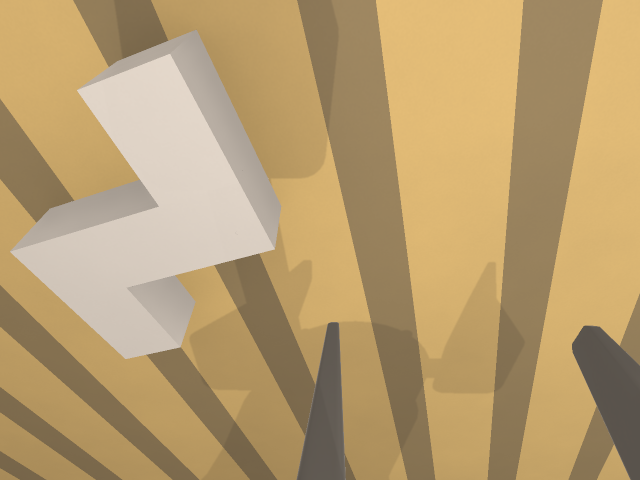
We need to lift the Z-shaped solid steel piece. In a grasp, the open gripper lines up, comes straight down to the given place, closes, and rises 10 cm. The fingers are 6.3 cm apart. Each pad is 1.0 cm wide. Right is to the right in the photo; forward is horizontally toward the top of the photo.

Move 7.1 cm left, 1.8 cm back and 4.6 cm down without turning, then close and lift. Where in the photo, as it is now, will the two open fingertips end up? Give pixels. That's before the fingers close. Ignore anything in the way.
(146, 263) and (311, 265)

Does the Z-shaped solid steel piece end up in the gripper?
No.

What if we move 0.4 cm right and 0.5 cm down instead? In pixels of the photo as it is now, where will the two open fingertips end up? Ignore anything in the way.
(354, 316) and (584, 319)

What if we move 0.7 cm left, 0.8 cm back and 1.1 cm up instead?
(311, 386) and (558, 389)
